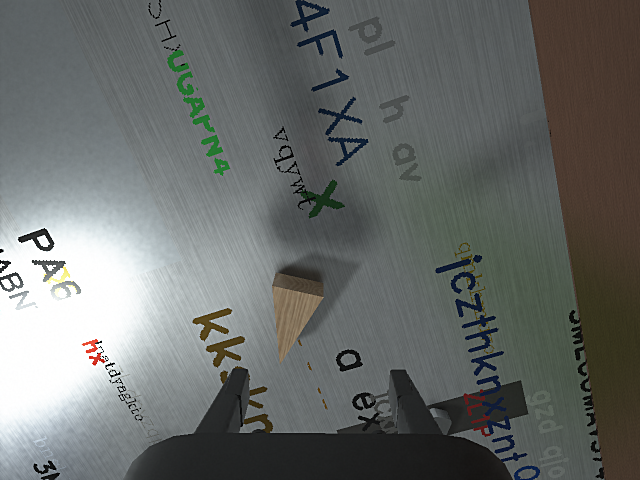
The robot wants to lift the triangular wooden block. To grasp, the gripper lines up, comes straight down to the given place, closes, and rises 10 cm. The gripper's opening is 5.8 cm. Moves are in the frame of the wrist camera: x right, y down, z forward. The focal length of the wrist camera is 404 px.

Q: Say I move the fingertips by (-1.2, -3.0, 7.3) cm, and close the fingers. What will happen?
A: It's held firmly, and lifts cleanly.

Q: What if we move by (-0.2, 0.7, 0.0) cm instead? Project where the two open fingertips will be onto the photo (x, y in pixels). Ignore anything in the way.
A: (245, 399) and (384, 399)

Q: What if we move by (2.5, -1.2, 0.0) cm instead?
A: (310, 353) and (450, 354)

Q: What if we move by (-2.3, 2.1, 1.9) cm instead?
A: (207, 414) and (333, 415)

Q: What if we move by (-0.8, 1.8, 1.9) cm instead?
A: (238, 406) and (363, 407)

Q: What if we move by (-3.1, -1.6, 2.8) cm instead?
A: (194, 329) and (314, 330)

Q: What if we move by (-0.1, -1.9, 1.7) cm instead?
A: (254, 328) and (381, 329)
